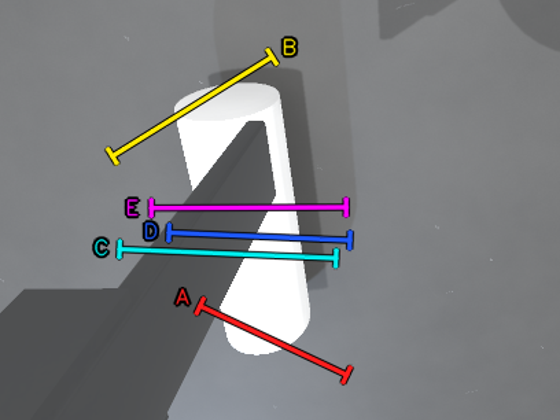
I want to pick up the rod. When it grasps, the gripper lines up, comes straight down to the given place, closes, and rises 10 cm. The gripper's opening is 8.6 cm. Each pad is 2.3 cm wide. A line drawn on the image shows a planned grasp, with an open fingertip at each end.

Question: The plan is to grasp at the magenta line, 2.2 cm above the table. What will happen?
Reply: It's held firmly, and lifts cleanly.
